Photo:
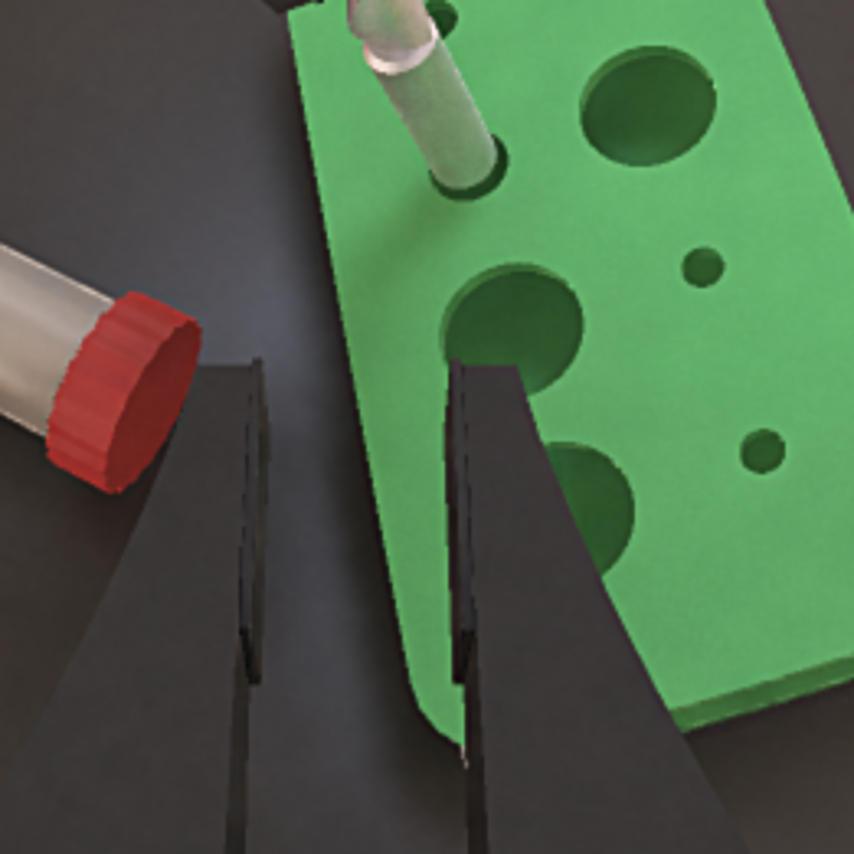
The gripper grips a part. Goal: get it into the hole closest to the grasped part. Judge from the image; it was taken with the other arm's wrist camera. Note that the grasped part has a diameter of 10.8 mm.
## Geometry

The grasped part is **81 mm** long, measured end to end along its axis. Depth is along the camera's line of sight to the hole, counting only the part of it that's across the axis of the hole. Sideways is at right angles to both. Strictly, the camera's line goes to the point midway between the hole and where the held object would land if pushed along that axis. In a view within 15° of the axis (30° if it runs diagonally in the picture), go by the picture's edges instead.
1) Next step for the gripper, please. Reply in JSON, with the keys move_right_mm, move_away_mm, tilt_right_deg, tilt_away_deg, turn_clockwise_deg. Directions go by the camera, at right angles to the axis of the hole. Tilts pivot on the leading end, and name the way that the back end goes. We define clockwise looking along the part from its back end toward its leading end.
{"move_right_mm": 0.2, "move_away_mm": 0.9, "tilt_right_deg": 0, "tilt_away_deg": 0, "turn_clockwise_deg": 0}

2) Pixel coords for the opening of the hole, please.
(468, 165)

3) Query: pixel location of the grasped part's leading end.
(465, 161)

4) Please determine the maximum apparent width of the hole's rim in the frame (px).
82

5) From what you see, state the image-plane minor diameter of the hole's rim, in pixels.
68

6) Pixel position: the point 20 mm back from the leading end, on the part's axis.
(430, 97)

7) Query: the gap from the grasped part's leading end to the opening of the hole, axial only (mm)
2.8

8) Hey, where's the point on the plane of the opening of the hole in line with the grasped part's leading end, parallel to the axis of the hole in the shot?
(469, 169)

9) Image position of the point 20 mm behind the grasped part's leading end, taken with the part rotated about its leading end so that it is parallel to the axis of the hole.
(429, 97)
